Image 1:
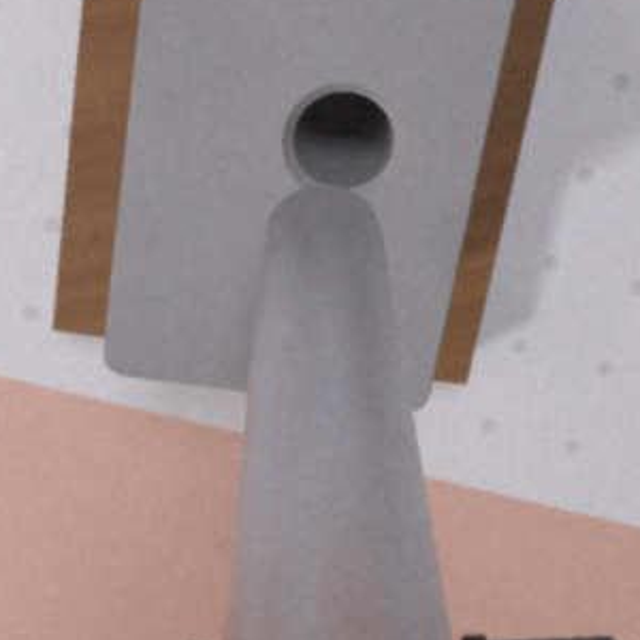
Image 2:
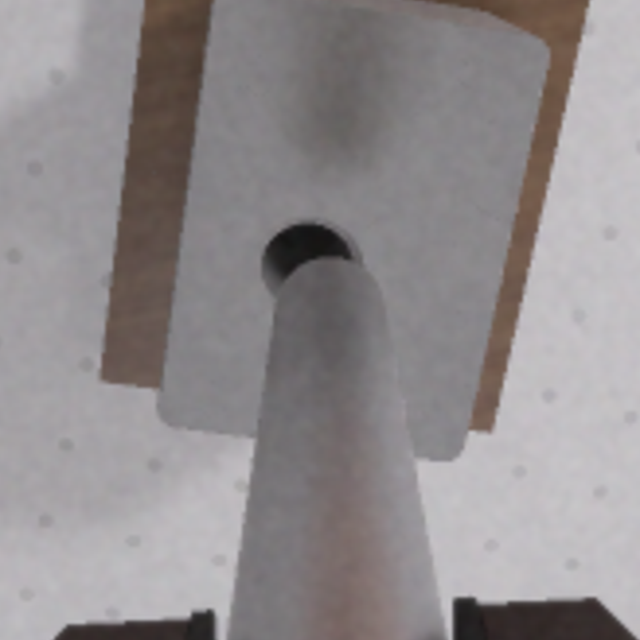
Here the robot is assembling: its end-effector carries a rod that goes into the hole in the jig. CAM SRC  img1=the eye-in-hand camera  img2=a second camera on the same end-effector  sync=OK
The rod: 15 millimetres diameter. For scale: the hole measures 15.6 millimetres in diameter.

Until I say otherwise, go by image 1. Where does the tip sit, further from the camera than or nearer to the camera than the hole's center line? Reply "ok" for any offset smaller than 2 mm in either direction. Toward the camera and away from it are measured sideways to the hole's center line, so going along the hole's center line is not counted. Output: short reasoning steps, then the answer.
Image 1: tip at [323, 239], hole at [344, 143]
Image 2: tip at [330, 309], hole at [307, 270]
Let g be the gap along the axis, d the offset away from image 1's camera, and s the offset to the right in image 1
s ≈ -3.7 mm
In image 1 it looks 11.9 mm out along the axis: 0.27 g + 0.96 d + 0.04 s = 11.9
In image 2 it looks 5.2 mm out along the axis: 0.35 g - 0.93 d + 0.09 s = 5.2
Solving: g = 28.1 mm, d = 4.6 mm
Answer: Further

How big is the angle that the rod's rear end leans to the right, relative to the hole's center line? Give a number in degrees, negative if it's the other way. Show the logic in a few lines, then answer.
Tip at [323, 239]
50 mm back along its center line: [331, 489]
If it were straight, that would be at [328, 464]
The difference has a component of 1.2 px to the right
At about 12.51 px/mm, that's 1.2 / 12.51 = 0.1 mm
Its rear end leans asin(0.1 / 50) = 0° that way
Answer: 0

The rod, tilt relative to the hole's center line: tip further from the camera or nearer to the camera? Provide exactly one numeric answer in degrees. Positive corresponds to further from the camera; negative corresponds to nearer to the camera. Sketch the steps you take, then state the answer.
If it were straight, the rod would be seen about 21° from end-on
It's seen about 24° from end-on
Its rear end leans 24 - 21 = 3° further from the camera, so its tip points nearer to the camera
Answer: -3
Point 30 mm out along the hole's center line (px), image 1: [350, 207]
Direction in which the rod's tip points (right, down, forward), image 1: [-0.06, -0.35, 0.94]
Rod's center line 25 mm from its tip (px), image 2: [331, 386]
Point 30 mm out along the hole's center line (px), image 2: [304, 347]
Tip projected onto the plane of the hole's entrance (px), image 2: [328, 243]
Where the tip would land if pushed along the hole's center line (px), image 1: [321, 173]
